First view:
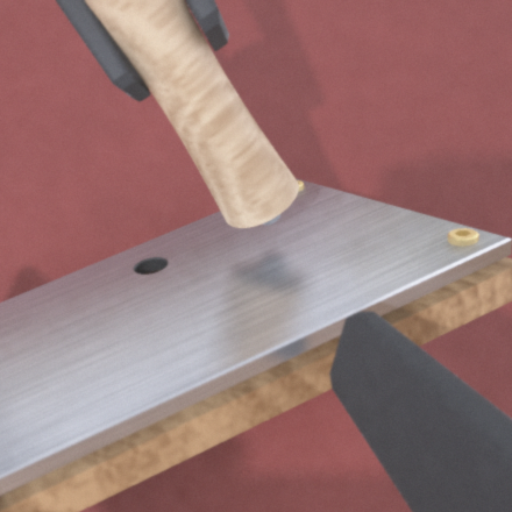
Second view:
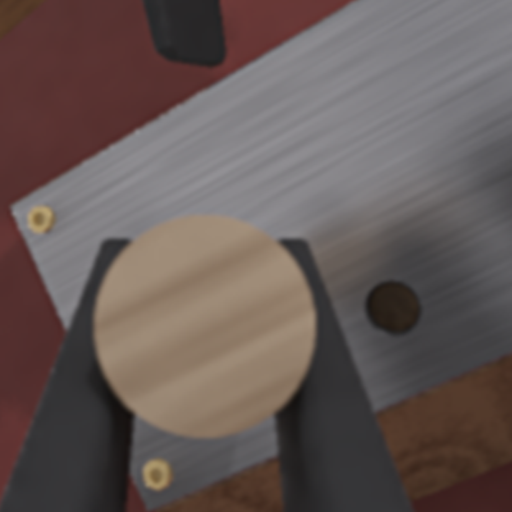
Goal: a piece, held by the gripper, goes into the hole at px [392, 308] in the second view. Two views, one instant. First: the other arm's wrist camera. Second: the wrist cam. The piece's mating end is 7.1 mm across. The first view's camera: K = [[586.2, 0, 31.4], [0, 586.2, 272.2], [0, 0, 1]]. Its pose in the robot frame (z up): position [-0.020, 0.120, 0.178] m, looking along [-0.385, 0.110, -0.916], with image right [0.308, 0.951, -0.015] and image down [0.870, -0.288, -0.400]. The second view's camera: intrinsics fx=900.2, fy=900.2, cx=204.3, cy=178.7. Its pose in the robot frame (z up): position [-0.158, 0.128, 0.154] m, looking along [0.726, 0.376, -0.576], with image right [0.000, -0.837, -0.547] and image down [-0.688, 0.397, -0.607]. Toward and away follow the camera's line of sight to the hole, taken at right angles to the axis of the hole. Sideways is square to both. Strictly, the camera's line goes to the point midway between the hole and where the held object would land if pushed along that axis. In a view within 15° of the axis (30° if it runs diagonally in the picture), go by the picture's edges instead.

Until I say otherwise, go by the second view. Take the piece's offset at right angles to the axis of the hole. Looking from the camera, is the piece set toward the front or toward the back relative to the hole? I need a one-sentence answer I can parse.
It is set toward the back.

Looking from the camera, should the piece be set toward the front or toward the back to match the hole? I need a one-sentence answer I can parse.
It should be set toward the front.

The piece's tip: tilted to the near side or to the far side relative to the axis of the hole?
far side

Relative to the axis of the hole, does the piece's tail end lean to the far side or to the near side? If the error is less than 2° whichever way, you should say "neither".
near side
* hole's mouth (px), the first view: (150, 265)
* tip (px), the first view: (270, 218)
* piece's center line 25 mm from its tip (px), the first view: (221, 137)
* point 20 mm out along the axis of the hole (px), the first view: (133, 192)
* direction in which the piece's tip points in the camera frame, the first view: [0.61, 0.67, 0.42]
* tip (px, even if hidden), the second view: (204, 322)
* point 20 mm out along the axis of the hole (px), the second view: (371, 327)
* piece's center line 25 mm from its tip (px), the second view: (204, 322)
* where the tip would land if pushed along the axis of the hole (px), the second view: (215, 317)
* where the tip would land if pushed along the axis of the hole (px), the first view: (273, 237)
